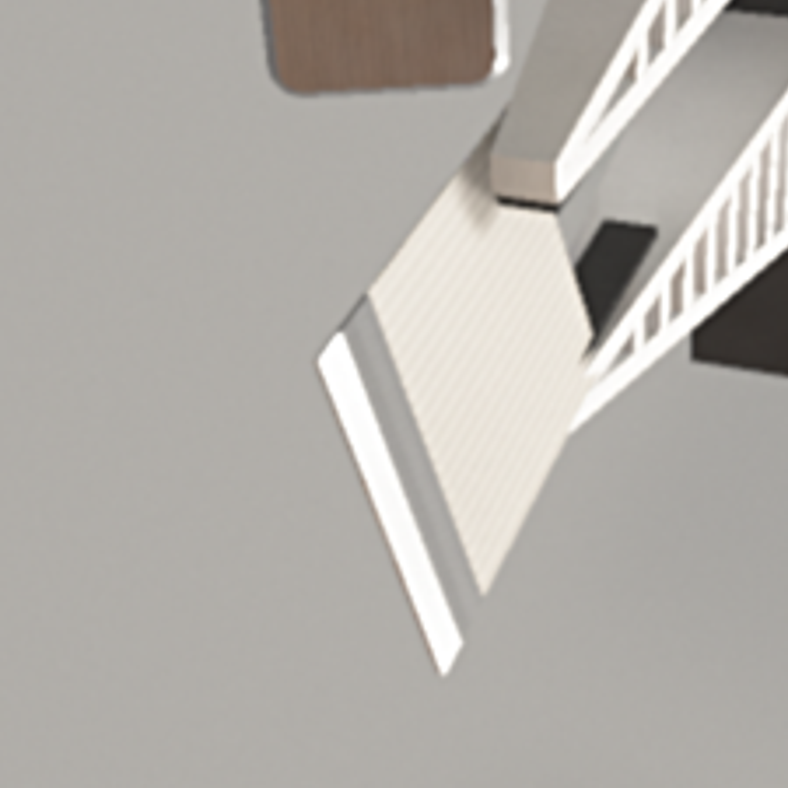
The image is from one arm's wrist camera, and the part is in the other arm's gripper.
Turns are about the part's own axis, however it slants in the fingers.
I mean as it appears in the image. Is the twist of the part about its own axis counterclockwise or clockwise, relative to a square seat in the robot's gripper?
counterclockwise
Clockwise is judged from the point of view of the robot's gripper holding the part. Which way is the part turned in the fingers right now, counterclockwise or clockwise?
clockwise
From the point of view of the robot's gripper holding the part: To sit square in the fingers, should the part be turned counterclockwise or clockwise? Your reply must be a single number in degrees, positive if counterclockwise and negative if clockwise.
17.3
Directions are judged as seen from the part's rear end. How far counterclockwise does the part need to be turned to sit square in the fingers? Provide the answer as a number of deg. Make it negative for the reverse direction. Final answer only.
17.3
